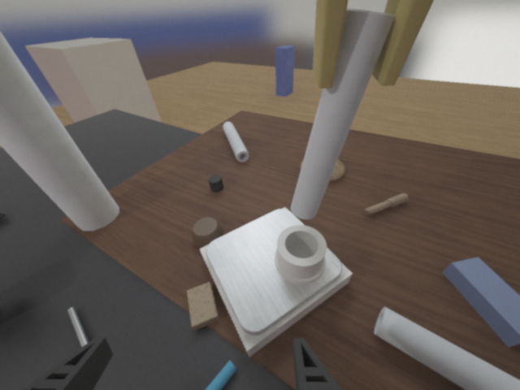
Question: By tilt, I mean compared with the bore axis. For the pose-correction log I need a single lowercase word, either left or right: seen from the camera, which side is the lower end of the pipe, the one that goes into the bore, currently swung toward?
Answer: left
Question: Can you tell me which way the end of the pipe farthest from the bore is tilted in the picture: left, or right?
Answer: Right
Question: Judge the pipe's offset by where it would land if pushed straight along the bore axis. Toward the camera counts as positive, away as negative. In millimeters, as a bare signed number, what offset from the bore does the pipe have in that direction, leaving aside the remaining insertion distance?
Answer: -20
